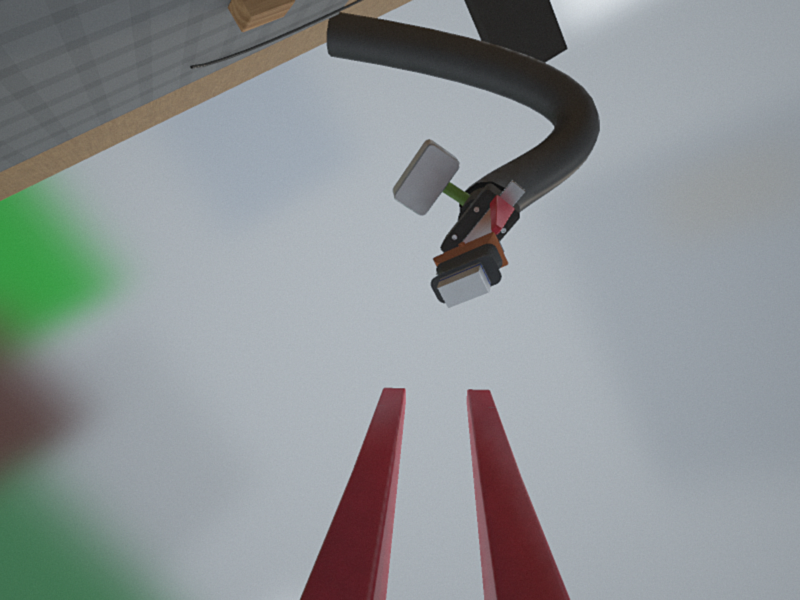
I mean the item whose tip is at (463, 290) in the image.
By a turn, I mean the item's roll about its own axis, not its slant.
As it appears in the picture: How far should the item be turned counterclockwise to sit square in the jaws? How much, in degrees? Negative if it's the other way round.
27

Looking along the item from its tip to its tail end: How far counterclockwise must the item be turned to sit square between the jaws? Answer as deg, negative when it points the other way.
27
